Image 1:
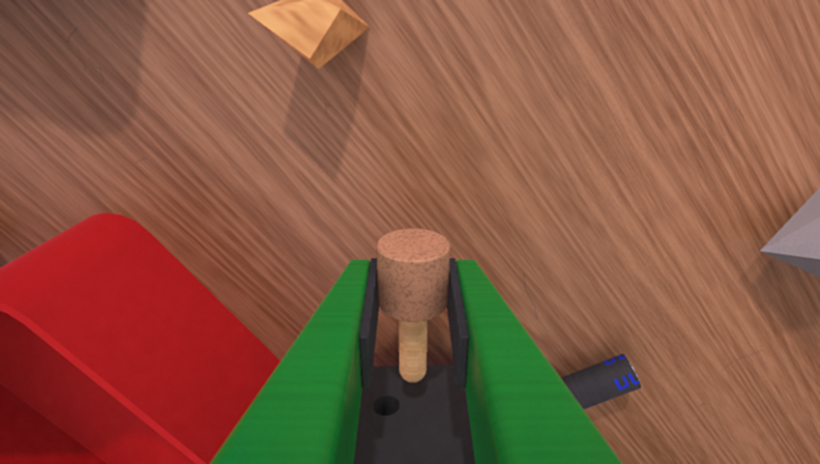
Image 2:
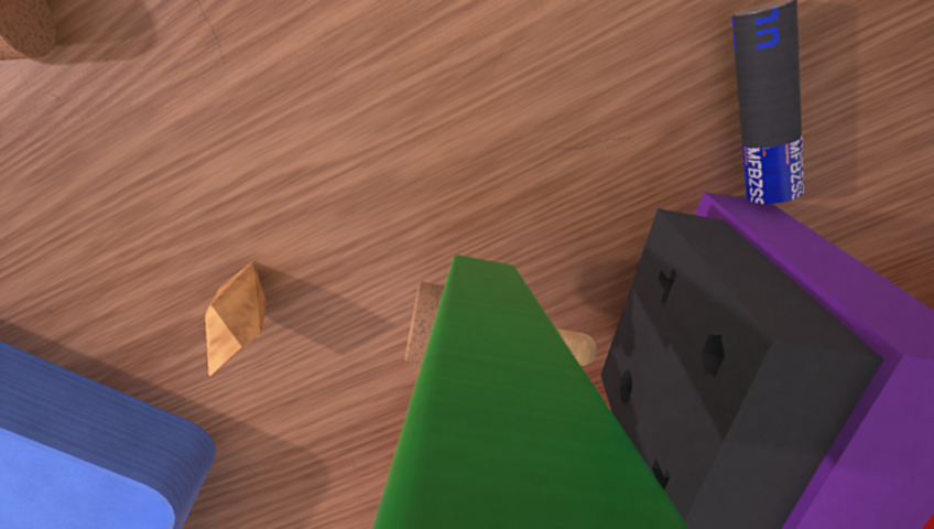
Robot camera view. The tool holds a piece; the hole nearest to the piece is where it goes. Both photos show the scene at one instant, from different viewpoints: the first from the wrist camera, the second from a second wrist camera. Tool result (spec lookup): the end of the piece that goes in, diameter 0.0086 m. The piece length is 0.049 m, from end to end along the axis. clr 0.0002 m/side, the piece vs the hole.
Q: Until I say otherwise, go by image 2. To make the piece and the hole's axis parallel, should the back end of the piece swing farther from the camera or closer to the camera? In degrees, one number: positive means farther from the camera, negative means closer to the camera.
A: +3

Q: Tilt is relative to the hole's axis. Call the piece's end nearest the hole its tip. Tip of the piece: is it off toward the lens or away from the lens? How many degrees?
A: Away from the lens, 3°

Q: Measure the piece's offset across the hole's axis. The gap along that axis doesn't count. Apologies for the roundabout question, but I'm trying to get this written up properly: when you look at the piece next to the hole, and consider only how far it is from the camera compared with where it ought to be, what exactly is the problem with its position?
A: It's too close to the camera

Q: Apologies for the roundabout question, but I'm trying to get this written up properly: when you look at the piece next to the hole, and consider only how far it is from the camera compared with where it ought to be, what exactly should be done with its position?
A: Move it farther from the camera

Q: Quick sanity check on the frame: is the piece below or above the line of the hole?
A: Above
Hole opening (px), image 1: (386, 405)
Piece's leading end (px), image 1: (412, 378)
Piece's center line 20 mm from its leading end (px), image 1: (412, 327)
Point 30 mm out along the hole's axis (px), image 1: (381, 329)
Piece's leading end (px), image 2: (595, 352)
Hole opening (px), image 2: (625, 386)
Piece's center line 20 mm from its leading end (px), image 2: (521, 339)
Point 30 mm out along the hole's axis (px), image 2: (516, 368)
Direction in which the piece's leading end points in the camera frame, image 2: [0.98, 0.18, 0.08]
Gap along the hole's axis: 10.9 mm
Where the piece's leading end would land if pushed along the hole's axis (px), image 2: (635, 358)
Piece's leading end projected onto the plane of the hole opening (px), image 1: (413, 404)
